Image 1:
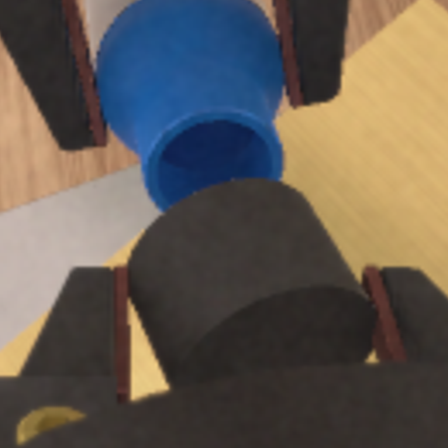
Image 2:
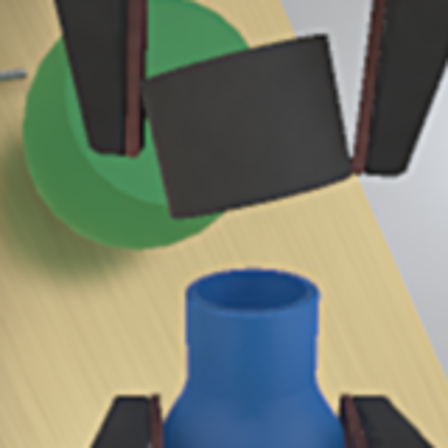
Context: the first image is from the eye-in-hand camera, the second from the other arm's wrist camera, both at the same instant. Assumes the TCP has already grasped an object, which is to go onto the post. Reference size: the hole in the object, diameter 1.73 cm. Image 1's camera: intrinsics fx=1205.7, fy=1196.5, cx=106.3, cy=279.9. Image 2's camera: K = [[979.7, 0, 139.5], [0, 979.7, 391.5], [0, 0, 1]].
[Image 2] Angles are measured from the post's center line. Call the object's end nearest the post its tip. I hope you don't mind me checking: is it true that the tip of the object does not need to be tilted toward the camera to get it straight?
Yes
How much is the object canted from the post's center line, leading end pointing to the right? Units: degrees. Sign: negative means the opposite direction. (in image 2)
12
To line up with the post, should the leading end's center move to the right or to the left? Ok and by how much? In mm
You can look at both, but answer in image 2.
1.0 mm left
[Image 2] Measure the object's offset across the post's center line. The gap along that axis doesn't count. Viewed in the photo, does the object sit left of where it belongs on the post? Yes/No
No
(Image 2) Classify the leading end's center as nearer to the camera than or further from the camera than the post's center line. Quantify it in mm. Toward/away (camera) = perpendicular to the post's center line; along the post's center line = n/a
4.2 mm further
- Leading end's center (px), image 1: [220, 253]
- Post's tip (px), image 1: [214, 170]
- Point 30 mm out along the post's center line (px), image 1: [259, 342]
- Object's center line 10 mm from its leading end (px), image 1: [254, 319]
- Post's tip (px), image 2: [251, 289]
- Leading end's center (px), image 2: [260, 197]
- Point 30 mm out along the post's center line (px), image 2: [253, 22]
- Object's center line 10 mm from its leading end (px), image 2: [243, 112]
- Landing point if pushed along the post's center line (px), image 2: [259, 277]
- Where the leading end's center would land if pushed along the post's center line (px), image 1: [207, 202]
